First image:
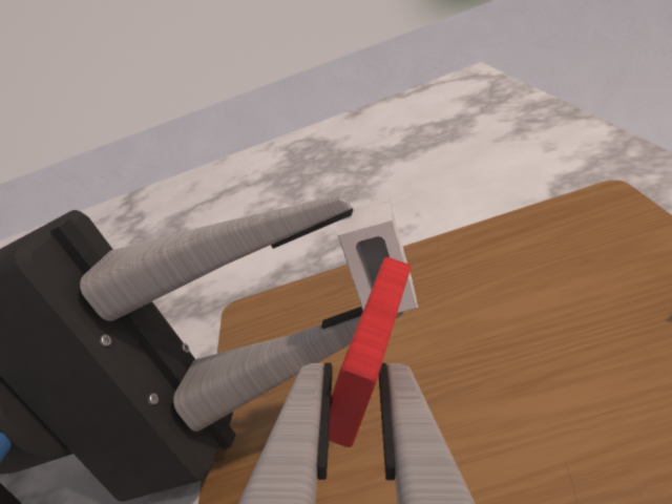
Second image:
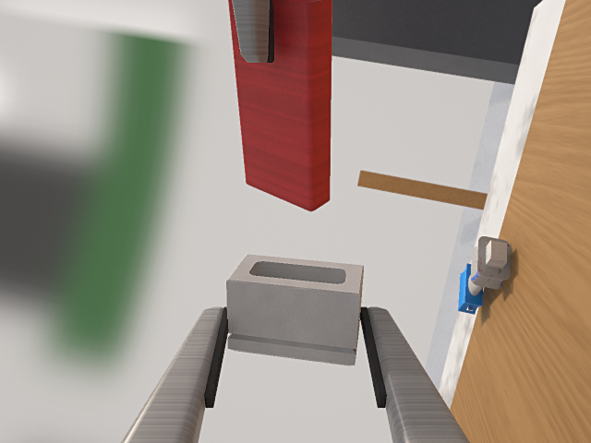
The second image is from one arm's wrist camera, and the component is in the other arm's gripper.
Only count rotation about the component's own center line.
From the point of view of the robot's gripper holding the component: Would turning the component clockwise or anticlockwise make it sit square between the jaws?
anticlockwise
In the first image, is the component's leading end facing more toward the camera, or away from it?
away
